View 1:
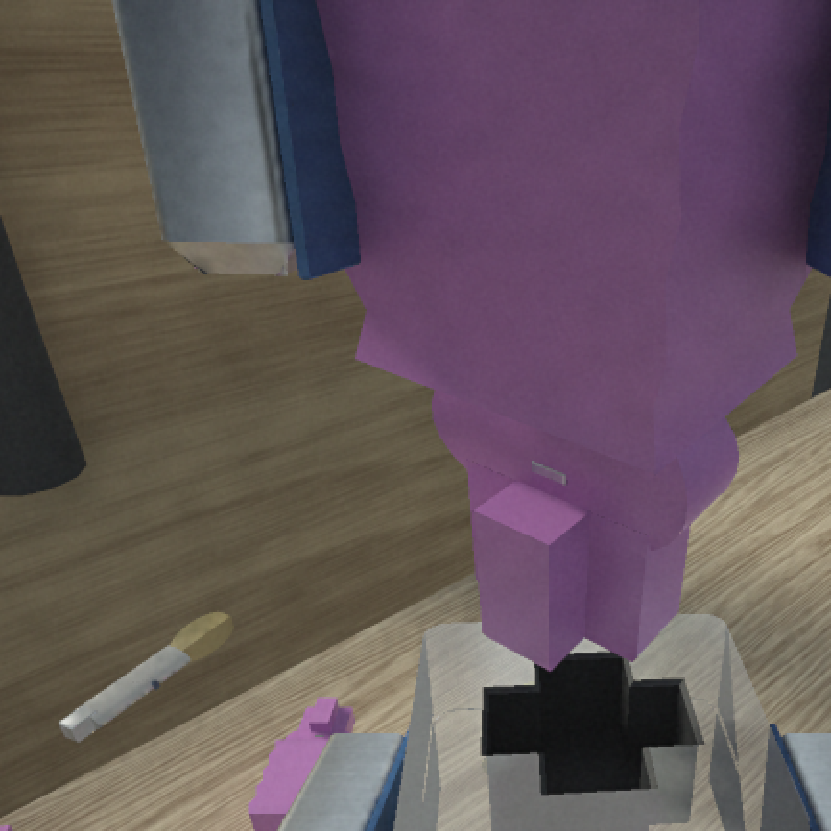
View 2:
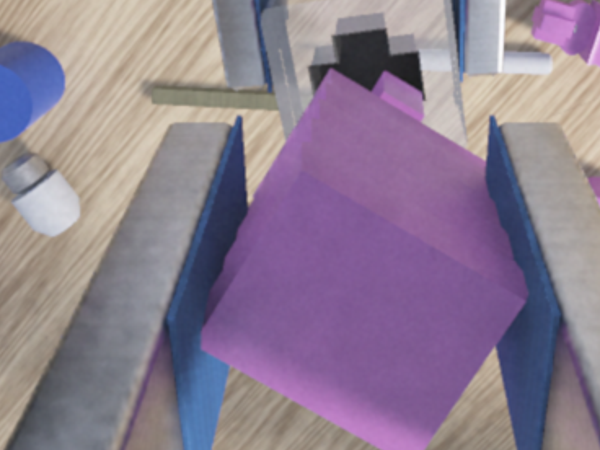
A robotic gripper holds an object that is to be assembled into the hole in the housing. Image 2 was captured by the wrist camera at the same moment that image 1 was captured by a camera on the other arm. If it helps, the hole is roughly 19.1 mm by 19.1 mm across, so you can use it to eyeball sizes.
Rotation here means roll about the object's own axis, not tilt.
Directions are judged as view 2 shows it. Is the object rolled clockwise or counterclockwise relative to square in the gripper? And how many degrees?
31 degrees clockwise
